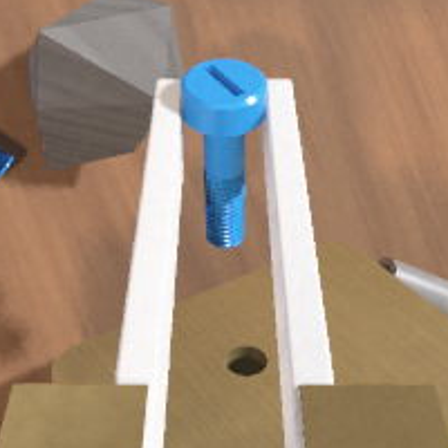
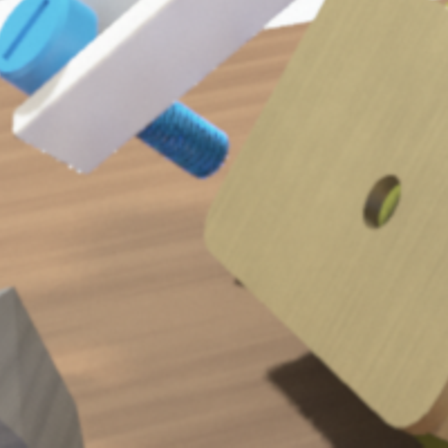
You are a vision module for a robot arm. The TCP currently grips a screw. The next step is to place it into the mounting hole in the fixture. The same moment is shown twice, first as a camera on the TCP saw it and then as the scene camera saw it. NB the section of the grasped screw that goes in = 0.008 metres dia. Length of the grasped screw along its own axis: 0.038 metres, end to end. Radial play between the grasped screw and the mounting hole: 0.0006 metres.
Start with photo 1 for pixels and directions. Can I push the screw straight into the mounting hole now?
Not yet. Swing the screw's rear end 10° further from the camera, pivoting on its leading end. Move the screw 4.6 mm to the right and 2.7 mm nearer to the camera. Then push it straight in.
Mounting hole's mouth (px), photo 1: (246, 360)
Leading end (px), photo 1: (225, 235)
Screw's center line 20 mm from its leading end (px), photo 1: (224, 159)
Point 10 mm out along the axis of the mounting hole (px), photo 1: (246, 325)
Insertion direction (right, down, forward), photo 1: [0.00, 0.88, 0.47]
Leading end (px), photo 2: (211, 157)
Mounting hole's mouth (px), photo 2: (381, 201)
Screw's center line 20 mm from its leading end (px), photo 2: (116, 91)
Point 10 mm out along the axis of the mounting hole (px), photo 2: (331, 177)
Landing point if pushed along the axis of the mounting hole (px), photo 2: (372, 234)
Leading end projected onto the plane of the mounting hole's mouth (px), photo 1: (225, 351)
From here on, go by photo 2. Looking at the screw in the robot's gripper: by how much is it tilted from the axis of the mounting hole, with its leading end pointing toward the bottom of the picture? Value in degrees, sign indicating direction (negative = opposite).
7
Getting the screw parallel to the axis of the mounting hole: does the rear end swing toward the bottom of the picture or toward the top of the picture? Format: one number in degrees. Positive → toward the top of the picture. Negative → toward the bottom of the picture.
-7
